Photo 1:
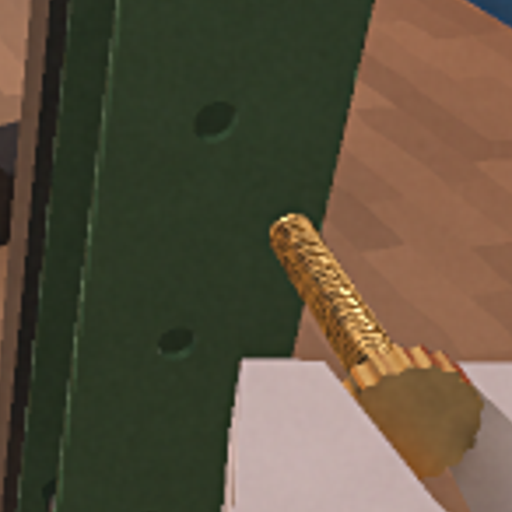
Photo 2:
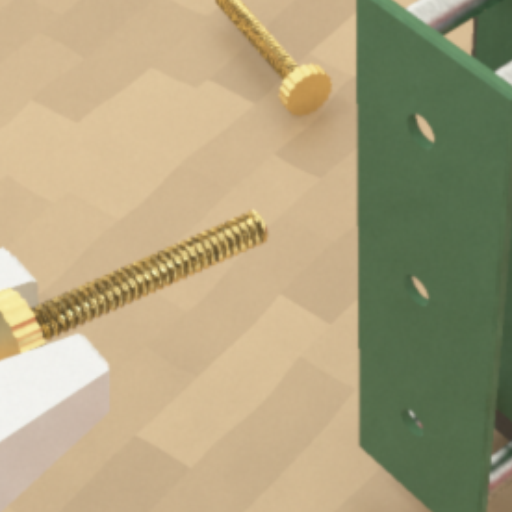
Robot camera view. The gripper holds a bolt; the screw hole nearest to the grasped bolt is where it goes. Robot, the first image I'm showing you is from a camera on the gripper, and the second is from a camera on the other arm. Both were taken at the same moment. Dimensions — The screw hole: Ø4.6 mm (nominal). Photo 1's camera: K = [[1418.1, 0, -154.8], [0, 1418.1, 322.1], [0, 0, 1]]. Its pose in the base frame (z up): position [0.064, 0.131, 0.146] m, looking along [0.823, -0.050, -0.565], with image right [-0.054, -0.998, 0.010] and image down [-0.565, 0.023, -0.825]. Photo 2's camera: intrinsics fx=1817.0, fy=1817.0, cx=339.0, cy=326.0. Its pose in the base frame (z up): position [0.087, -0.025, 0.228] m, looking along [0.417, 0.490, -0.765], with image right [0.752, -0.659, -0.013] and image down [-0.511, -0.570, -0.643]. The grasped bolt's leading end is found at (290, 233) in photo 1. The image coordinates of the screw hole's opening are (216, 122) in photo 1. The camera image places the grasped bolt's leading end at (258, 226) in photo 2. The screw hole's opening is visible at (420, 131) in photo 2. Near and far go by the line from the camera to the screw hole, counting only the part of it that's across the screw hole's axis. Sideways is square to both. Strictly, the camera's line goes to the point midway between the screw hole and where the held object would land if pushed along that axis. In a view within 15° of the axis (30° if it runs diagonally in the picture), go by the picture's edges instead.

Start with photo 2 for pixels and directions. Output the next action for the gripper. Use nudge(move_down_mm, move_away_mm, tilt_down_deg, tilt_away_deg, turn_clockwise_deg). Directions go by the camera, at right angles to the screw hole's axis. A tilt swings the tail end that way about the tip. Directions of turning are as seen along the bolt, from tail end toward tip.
nudge(0.8, 0.8, 7, 3, 0)
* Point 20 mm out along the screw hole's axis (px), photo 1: (275, 220)
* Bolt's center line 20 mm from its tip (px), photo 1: (359, 341)
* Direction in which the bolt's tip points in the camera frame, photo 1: [0.02, -0.47, 0.88]
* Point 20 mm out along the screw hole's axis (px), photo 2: (288, 215)
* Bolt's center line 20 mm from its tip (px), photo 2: (102, 295)
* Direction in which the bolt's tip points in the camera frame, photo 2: [0.79, -0.39, 0.47]
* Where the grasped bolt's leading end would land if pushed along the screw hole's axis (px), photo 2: (420, 123)
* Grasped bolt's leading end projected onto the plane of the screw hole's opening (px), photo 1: (216, 112)
